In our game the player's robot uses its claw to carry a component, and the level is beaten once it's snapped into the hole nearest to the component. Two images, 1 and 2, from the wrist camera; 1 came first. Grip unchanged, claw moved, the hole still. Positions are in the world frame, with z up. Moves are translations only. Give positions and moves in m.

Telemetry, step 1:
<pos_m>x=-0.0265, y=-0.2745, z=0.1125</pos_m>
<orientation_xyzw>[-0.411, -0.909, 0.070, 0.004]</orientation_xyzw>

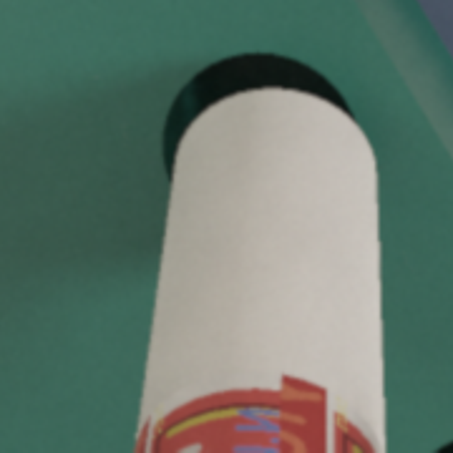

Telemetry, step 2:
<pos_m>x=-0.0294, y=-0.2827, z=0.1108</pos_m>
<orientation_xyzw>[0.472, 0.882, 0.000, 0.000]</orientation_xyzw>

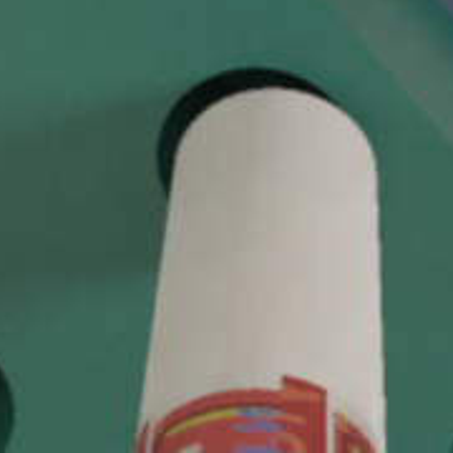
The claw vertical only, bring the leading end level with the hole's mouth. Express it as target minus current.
x=0.0000, y=0.0000, z=-0.0015
